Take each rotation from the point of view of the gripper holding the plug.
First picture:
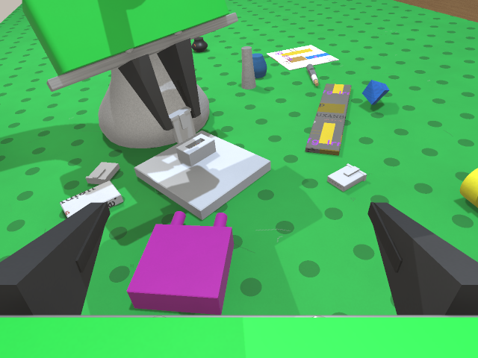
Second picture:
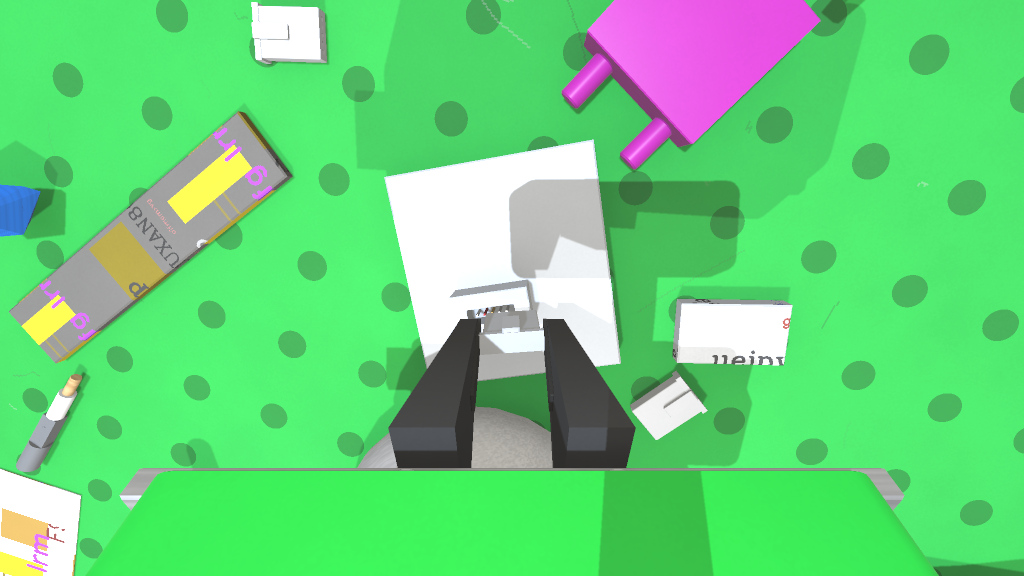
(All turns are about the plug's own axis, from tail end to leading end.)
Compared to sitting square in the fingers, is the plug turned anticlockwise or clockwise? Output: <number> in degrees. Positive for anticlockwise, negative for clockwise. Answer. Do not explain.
4
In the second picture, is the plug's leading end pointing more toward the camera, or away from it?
away
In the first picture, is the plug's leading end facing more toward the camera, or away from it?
away
